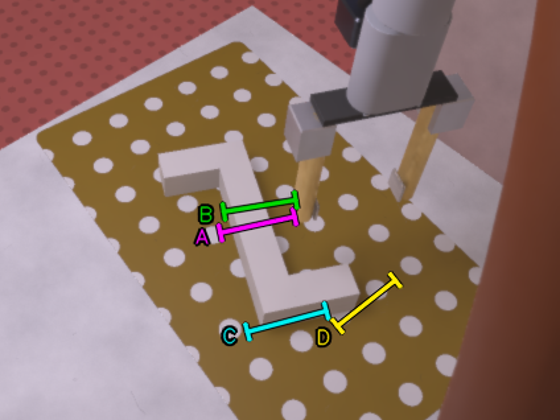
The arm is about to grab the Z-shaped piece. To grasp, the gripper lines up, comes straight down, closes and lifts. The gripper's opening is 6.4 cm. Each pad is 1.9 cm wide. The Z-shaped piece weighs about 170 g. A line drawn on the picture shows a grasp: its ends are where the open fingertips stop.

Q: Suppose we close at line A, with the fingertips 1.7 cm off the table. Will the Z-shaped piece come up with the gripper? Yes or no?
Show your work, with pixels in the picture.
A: Open fingertips: (220, 232) and (294, 216)
Way in: clear.
The fingers overlap it by 1.0 cm from their tips.
Width at the pads: 2.6 cm
Once gripped, the pads press on it head-on.
Weight: about 170 g
Center of mass: (251, 228), 0.1 cm horizontally from the middle of where it's gripped
The pads can hold that.
Answer: Yes
